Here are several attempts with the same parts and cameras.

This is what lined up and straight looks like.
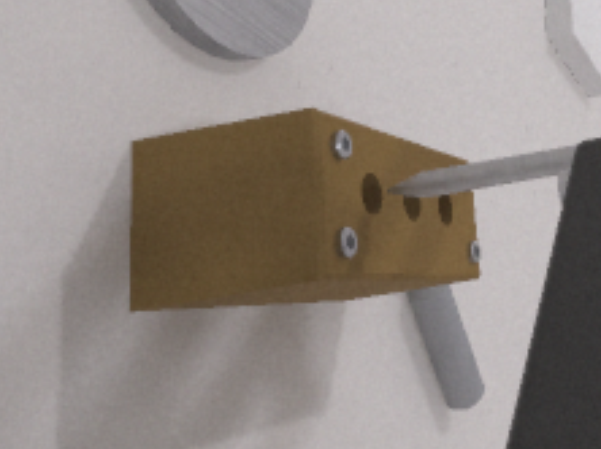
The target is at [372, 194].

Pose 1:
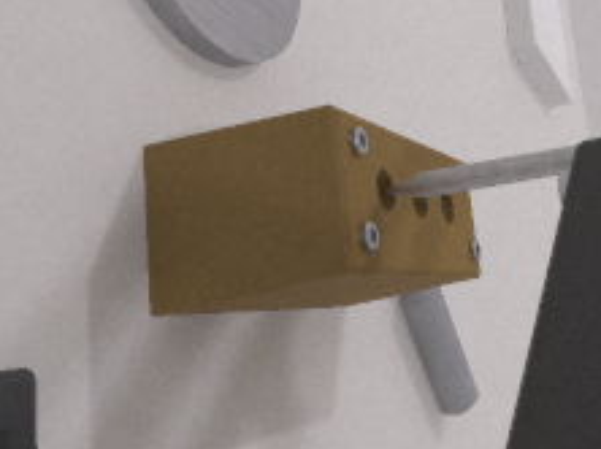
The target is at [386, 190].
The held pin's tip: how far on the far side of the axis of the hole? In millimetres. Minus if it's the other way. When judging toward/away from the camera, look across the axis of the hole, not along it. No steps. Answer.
-1.6
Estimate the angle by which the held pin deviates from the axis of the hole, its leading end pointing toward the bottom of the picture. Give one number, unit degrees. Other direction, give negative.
-2
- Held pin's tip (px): [387, 191]

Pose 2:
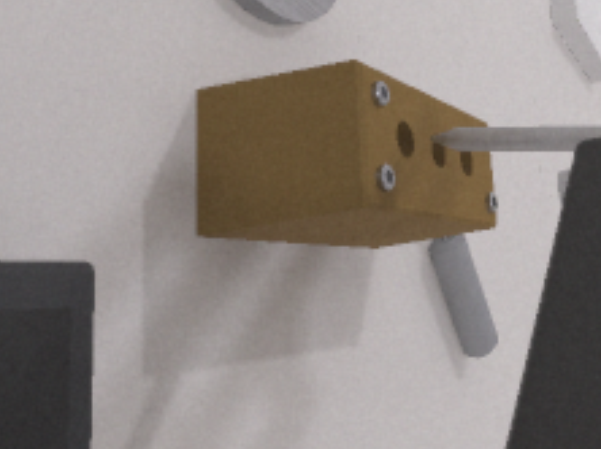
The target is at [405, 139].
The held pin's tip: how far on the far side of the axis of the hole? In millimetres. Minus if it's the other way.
-1.5
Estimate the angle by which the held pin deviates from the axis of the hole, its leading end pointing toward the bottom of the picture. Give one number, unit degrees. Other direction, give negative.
-8
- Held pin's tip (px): [430, 138]

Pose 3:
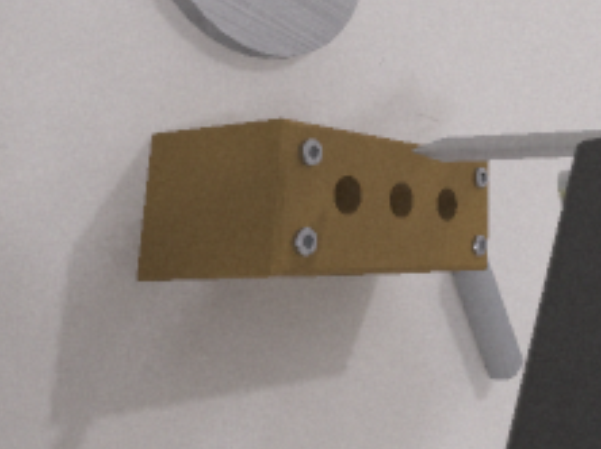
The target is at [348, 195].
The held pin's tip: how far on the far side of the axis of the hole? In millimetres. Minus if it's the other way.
1.0
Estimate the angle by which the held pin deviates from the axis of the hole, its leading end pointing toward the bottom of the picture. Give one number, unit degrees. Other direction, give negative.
-3
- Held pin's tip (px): [413, 151]

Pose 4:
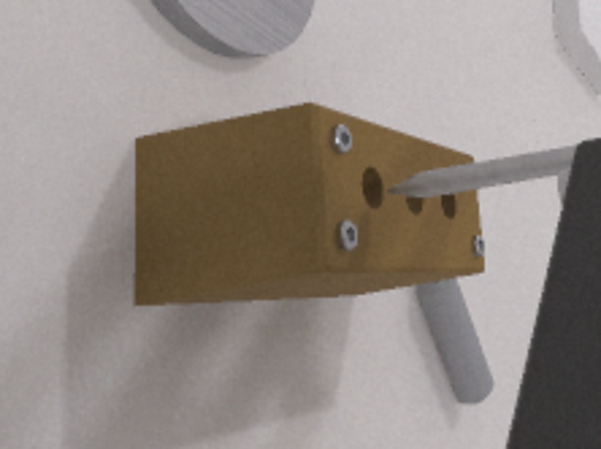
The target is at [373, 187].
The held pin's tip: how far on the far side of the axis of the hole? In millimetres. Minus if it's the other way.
-1.0
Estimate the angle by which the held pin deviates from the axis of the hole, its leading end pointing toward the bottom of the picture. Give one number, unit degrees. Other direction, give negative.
-1
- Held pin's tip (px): [387, 191]

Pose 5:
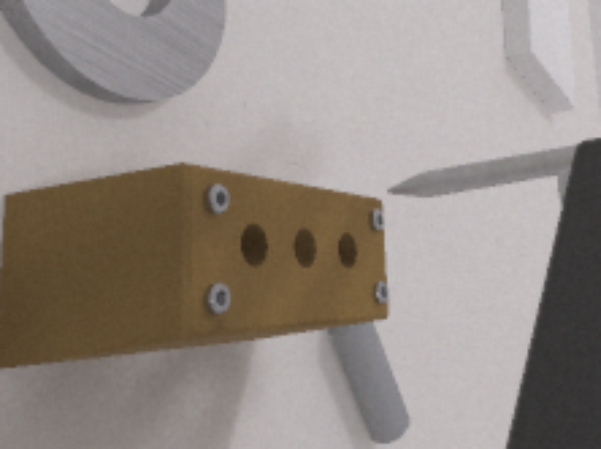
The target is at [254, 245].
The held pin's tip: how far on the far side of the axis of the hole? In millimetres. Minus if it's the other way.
2.0
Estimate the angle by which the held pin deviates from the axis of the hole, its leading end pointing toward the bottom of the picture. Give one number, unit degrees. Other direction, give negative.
0
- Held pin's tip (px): [387, 191]

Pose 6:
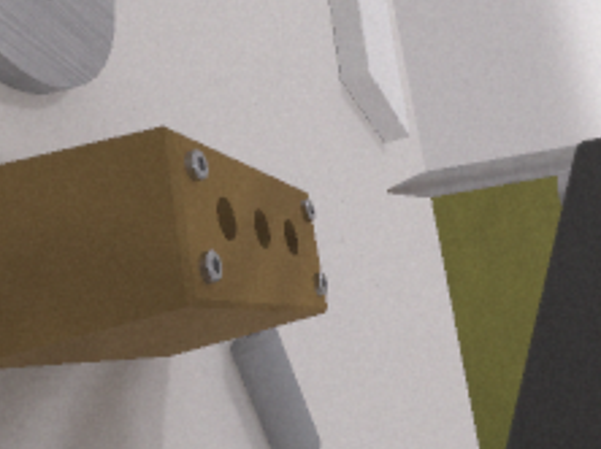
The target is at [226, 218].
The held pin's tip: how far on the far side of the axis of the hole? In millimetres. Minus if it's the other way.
4.2
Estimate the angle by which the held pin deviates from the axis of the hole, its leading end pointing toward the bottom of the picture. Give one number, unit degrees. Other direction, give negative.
-4
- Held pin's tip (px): [387, 191]

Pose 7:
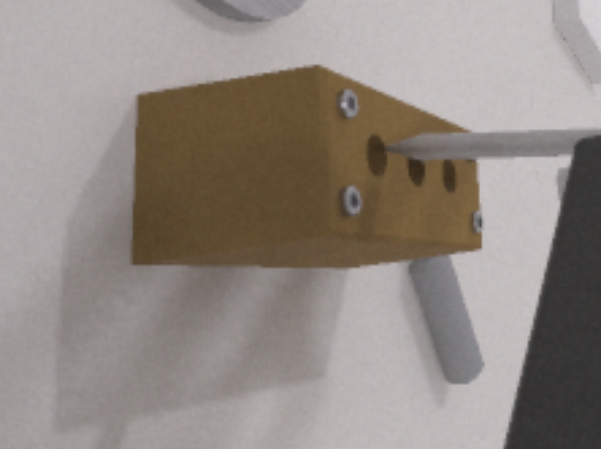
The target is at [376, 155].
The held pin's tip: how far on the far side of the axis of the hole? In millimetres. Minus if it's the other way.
2.0
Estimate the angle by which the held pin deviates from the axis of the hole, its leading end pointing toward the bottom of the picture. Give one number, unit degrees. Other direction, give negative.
-7
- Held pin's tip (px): [384, 148]
